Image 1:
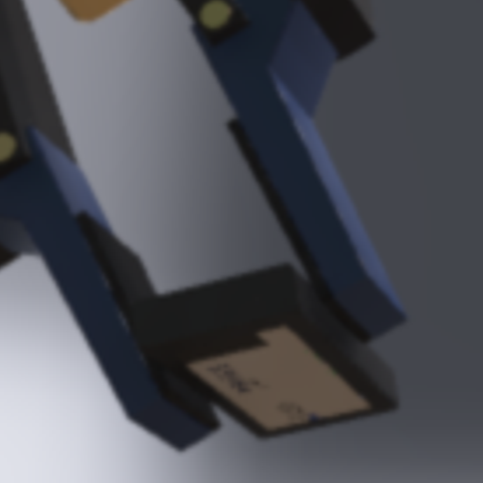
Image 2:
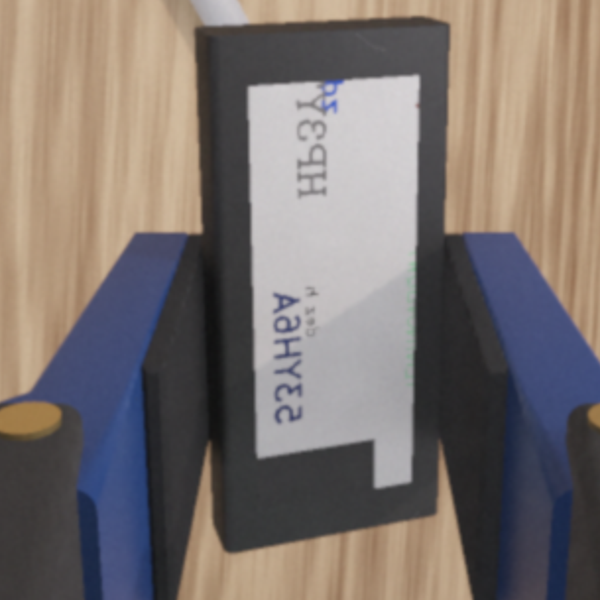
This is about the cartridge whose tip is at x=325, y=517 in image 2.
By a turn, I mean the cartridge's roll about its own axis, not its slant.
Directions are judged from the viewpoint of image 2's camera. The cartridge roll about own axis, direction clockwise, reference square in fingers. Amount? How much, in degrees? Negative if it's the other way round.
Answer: -18

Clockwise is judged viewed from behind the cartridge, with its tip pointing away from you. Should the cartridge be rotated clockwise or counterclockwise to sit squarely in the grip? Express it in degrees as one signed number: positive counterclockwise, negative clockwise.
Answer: -18
